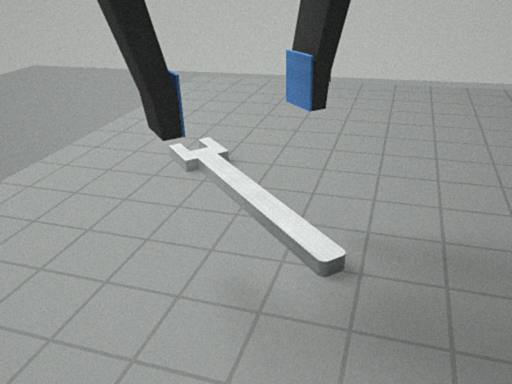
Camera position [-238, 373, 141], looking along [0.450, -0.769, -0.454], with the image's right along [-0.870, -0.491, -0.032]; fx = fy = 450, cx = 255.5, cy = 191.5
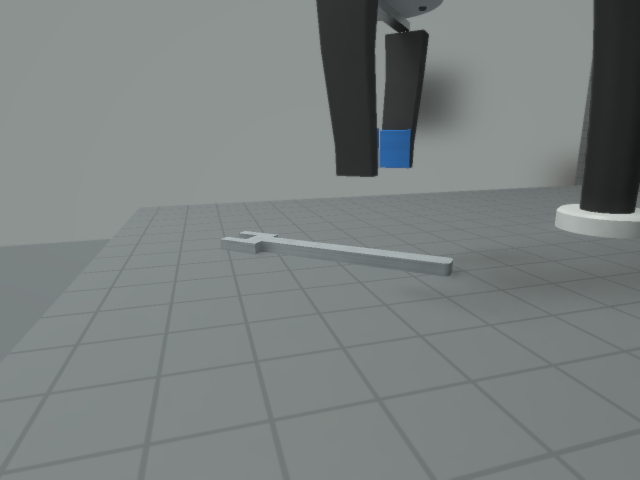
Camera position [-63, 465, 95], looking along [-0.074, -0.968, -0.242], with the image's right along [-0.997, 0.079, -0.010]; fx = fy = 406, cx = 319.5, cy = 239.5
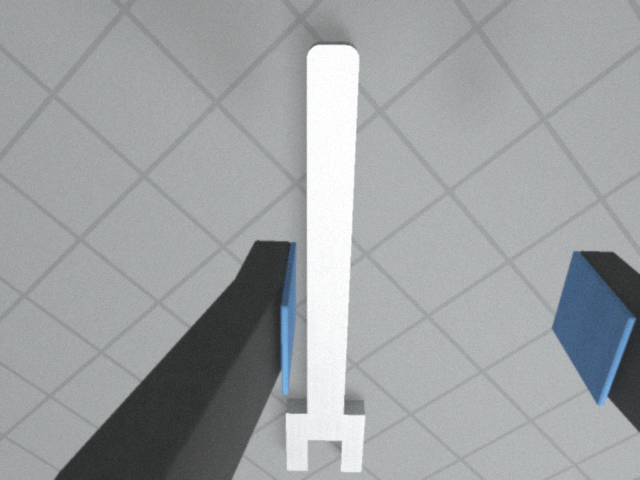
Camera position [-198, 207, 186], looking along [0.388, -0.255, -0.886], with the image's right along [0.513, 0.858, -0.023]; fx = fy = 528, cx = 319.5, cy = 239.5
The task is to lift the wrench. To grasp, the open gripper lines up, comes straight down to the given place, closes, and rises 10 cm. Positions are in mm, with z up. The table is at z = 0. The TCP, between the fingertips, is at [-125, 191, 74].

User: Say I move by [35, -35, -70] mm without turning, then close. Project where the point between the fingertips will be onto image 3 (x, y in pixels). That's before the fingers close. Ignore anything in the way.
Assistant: [360, 292]

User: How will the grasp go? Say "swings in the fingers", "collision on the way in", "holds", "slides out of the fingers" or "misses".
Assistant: holds
